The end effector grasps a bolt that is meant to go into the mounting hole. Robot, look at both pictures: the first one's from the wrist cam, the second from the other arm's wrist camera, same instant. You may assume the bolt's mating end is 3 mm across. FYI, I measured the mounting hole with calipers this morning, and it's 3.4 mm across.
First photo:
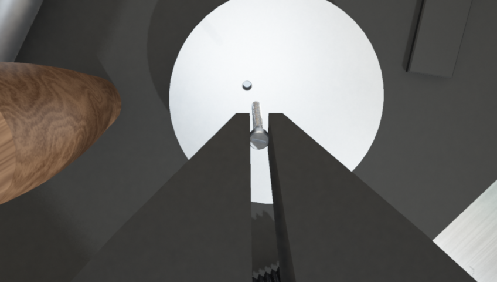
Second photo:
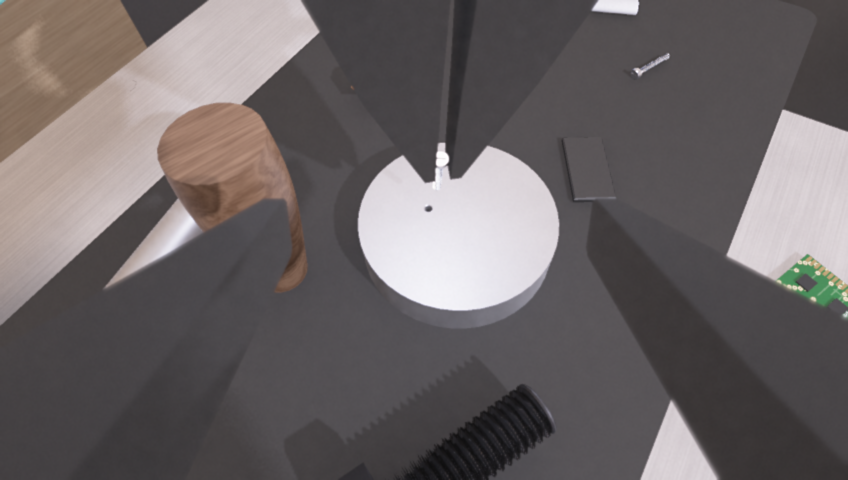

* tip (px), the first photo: [256, 104]
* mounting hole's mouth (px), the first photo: [247, 85]
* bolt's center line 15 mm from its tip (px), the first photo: [257, 124]
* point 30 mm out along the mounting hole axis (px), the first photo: [247, 93]
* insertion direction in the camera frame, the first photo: [0.00, -0.22, 0.97]
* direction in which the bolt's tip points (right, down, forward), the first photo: [-0.01, -0.47, 0.88]
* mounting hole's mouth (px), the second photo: [428, 208]
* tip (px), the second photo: [436, 187]
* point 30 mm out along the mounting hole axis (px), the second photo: [426, 162]
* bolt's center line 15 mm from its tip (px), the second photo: [438, 171]
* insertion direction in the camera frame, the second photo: [0.03, 0.52, 0.86]
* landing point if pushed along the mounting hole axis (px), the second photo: [437, 216]
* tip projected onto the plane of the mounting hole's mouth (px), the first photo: [254, 98]
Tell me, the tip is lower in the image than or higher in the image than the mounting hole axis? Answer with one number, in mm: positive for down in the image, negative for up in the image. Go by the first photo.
5
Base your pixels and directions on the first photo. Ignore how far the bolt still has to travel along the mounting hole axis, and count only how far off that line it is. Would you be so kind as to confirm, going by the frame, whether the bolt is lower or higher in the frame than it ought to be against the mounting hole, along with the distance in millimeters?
Lower, 5 mm
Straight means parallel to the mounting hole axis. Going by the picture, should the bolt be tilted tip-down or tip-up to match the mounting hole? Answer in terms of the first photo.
tip-down
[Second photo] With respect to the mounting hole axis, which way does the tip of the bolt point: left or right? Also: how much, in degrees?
2.6 degrees left
